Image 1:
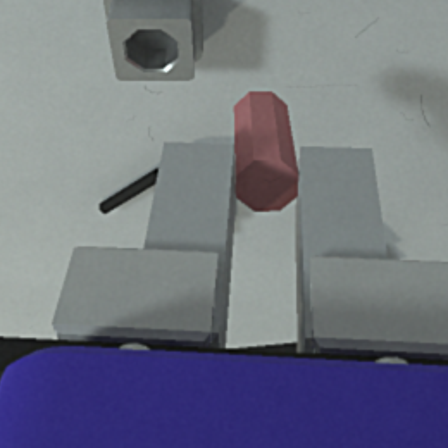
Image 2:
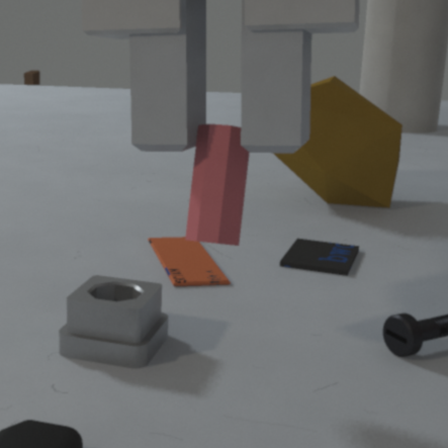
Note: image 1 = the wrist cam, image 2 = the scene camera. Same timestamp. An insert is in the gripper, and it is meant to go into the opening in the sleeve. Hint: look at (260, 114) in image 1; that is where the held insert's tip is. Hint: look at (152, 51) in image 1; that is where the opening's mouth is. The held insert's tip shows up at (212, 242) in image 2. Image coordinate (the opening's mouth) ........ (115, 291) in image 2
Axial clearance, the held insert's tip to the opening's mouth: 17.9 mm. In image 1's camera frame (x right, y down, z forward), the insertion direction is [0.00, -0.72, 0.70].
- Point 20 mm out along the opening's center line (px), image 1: (145, 108)
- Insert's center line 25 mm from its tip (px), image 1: (266, 176)
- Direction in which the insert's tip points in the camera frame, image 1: [0.00, -0.49, 0.87]
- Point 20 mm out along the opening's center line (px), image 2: (116, 218)
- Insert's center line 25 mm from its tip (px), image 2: (223, 141)
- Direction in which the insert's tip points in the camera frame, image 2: [-0.11, 0.99, 0.00]
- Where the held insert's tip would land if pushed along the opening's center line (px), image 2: (208, 310)
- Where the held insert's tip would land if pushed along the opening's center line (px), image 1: (257, 63)

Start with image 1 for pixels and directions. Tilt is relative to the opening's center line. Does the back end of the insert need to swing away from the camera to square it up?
Yes

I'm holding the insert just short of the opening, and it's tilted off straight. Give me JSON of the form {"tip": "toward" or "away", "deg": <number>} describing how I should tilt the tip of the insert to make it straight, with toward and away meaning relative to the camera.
{"tip": "toward", "deg": 17}

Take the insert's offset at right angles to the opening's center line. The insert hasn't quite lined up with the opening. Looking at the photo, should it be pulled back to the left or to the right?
It should be pulled back to the left.

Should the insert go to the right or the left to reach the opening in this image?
The left

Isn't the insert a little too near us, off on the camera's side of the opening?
No

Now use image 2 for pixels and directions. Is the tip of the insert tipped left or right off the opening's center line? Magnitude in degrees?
Left, 5°

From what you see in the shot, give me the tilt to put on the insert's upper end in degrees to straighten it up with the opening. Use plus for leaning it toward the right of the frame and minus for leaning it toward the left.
-5°
